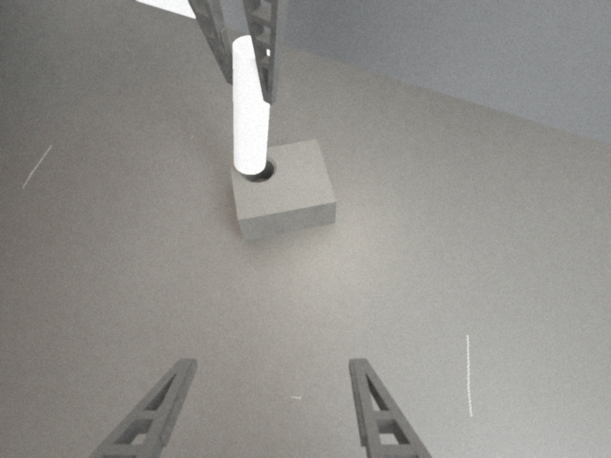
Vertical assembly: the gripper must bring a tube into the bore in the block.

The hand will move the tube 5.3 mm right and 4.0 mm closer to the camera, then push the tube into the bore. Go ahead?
No. Swing the tube's top 9 degrees left and 2 degrees closer to the camera, pivoting on its lower end. Then make that move, and push it straight in.
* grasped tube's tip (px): [249, 163]
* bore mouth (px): [258, 168]
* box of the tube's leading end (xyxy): [234, 152, 265, 174]
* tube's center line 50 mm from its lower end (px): [251, 105]
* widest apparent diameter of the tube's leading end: 31 px
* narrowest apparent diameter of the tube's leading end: 22 px
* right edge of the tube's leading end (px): [264, 162]
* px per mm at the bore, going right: 1.4
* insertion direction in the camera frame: [0.02, 0.54, 0.84]
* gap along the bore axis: 2.8 mm
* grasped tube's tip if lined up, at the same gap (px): [257, 165]
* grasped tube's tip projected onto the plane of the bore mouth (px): [250, 165]
